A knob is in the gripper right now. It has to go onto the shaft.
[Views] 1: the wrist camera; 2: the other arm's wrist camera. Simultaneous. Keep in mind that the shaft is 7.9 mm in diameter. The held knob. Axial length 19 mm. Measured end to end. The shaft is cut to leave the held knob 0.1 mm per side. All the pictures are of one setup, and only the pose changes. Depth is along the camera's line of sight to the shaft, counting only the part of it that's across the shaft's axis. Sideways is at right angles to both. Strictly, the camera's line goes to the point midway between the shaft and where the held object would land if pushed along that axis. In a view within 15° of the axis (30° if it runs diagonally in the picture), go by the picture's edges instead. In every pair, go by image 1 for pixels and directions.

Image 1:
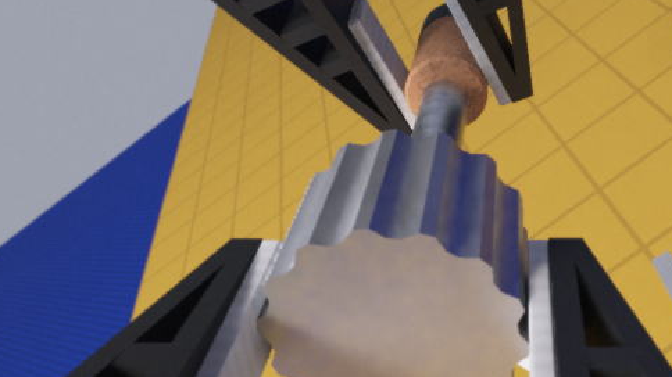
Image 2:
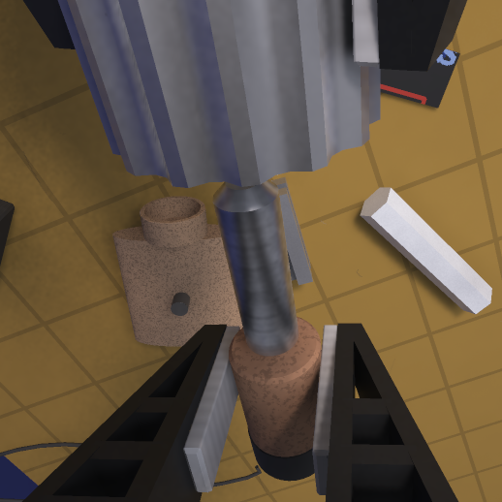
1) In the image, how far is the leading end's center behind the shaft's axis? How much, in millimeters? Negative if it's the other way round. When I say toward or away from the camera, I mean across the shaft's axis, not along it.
1.5

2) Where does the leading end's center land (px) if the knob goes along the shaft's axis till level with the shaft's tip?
[421, 196]

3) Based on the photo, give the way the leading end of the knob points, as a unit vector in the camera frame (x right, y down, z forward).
[0.06, -0.50, 0.87]

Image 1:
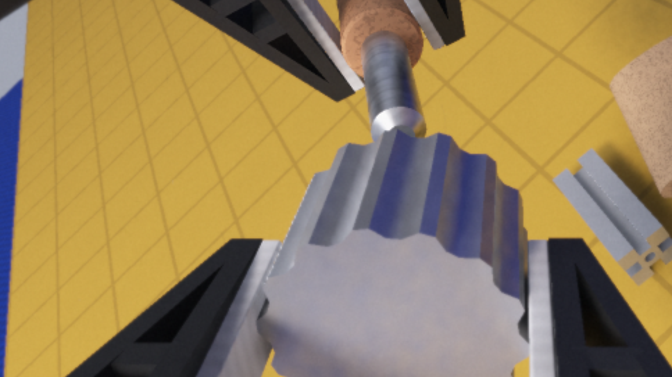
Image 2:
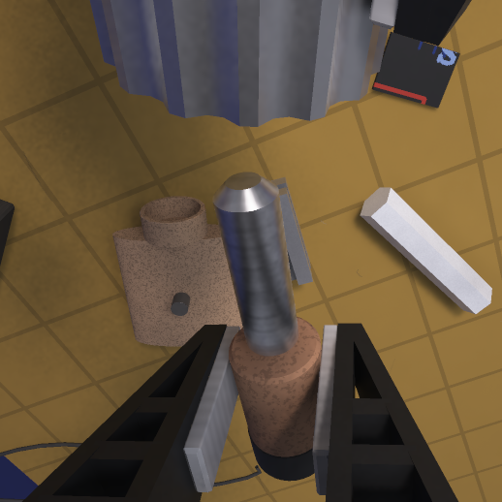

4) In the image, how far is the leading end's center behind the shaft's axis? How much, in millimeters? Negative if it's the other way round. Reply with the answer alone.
4.8

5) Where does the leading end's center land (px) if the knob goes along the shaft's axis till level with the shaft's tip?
[403, 165]

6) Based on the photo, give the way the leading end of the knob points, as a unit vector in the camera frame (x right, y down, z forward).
[0.06, -0.50, 0.87]

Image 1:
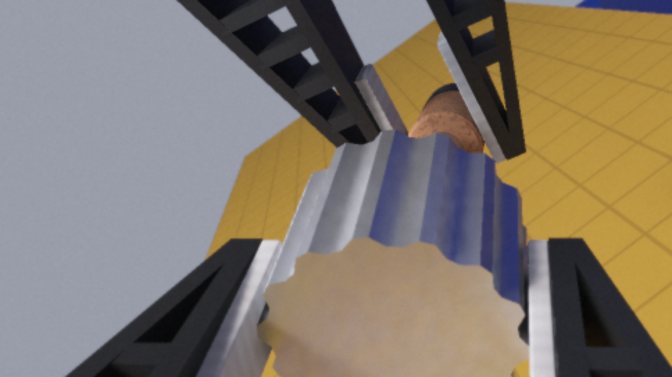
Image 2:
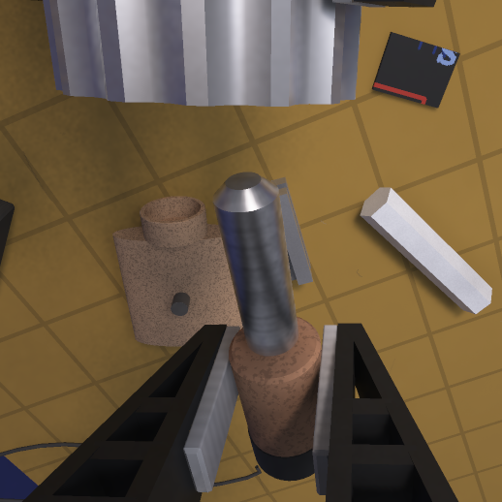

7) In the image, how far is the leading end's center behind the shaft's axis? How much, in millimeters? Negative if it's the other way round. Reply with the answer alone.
-1.5

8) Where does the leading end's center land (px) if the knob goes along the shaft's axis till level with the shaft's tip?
[425, 195]

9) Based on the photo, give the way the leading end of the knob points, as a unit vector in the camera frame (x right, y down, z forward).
[0.05, -0.53, 0.84]

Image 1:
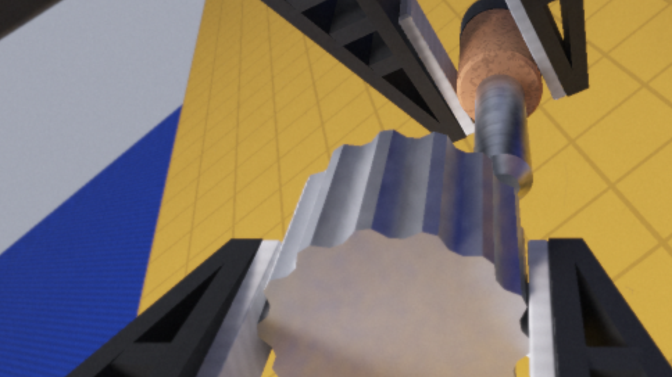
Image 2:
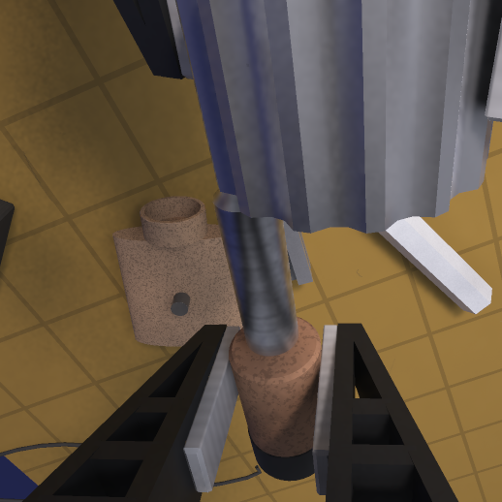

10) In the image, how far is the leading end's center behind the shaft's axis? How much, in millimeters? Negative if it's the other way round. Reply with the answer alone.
4.8

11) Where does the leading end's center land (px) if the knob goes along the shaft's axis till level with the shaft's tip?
[413, 212]

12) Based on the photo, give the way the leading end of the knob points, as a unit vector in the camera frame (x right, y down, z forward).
[0.02, -0.50, 0.87]

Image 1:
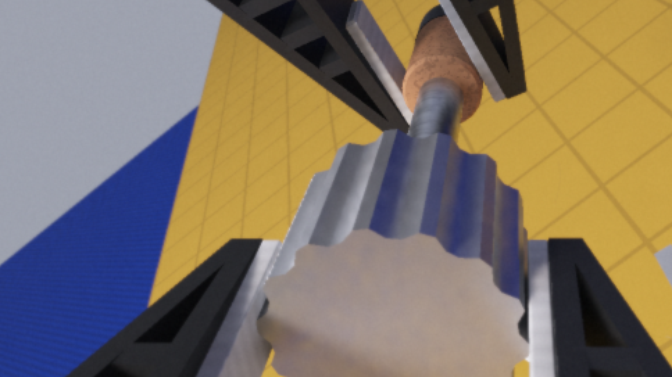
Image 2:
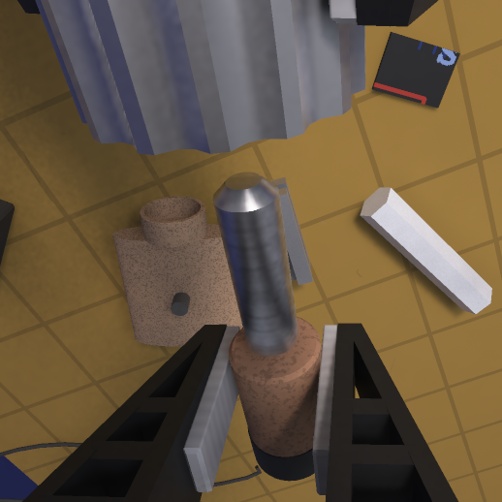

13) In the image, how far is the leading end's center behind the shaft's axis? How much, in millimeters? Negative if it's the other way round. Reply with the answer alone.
0.0

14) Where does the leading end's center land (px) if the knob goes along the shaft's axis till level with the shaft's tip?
[424, 181]

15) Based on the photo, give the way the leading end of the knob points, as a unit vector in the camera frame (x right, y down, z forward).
[0.06, -0.50, 0.87]
